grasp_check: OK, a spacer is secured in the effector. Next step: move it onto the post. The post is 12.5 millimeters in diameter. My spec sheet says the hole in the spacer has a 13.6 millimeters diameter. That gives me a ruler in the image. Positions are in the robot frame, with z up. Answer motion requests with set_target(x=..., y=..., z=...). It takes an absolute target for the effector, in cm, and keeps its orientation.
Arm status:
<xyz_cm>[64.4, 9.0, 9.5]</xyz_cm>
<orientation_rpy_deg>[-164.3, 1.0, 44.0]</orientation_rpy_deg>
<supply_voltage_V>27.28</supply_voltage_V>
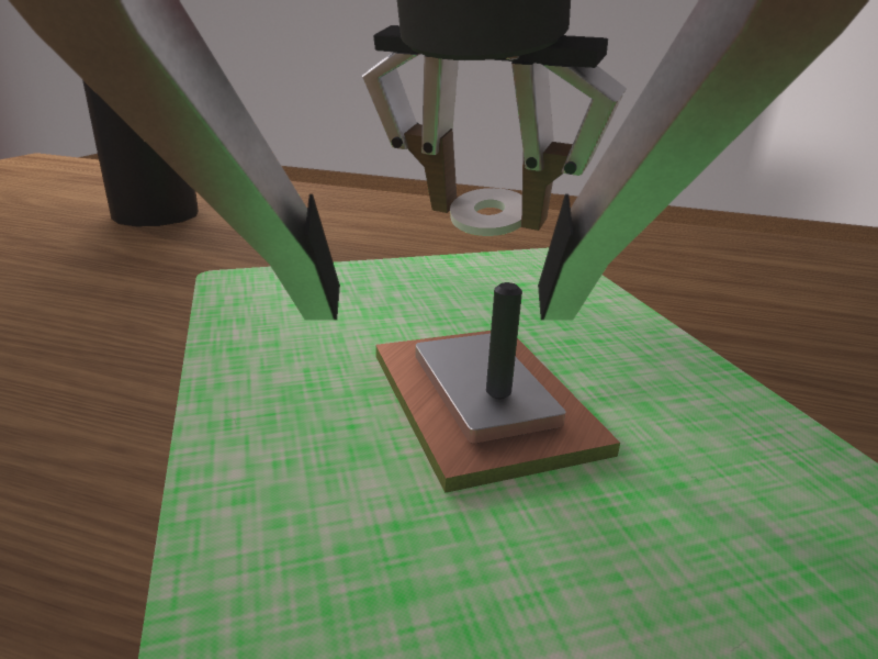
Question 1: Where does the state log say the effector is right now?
[64.4, 9.0, 9.5]
